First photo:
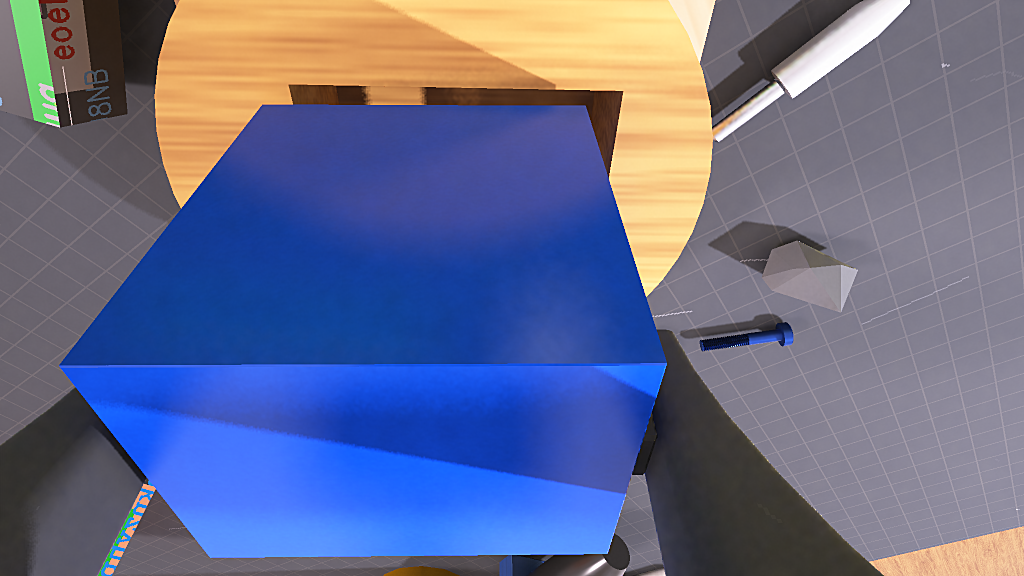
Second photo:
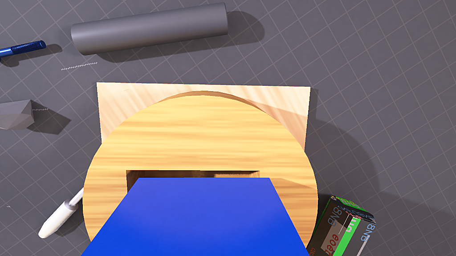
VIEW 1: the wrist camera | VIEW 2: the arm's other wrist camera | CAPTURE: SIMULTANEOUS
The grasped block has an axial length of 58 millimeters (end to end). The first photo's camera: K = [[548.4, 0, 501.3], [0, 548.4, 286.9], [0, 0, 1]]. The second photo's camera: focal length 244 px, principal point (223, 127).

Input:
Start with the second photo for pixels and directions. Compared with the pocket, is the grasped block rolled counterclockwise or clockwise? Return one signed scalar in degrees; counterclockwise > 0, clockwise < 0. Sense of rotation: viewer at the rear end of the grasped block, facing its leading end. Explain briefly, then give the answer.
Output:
Across its leading end, its midline runs from (141, 220) to (266, 219)
Matched to the pocket, that would run from (141, 219) to (266, 219)
So it's rolled about 1° counterclockwise
Answer: 1

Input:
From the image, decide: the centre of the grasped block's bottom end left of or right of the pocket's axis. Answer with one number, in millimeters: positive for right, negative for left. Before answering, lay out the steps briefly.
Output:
Leading end at (204, 219), pocket at (194, 214)
Gap along the axis ≈ 3.7 mm
Pushed straight in, it lands at (205, 214)
Its miss has a component of 11.0 px right
Scale that way ≈ 2.22 px/mm
Offset = 11.0 / 2.22 = 5.0 mm
Answer: 5.0

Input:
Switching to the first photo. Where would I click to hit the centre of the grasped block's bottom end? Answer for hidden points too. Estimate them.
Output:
(433, 204)

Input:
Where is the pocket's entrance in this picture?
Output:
(460, 195)

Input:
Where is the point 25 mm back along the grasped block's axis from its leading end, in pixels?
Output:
(420, 290)

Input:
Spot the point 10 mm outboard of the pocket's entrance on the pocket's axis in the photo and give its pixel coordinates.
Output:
(457, 223)

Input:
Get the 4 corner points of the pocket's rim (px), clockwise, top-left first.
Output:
(288, 84), (623, 90), (591, 279), (333, 276)

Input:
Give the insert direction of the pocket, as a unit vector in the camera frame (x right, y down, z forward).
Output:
[0.00, -0.66, 0.75]

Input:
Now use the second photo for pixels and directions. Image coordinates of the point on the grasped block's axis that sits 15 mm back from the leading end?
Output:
(203, 242)

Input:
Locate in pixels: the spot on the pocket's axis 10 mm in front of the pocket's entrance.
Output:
(192, 228)

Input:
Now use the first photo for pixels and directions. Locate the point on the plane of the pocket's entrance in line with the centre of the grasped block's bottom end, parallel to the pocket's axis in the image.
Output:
(435, 194)

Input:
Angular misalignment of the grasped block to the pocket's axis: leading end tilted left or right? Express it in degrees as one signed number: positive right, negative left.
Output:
-1

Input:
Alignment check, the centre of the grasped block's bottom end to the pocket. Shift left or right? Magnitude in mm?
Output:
4.9 mm right

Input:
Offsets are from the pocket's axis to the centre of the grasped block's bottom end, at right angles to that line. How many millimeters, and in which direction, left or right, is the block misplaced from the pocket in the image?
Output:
4.9 mm, left
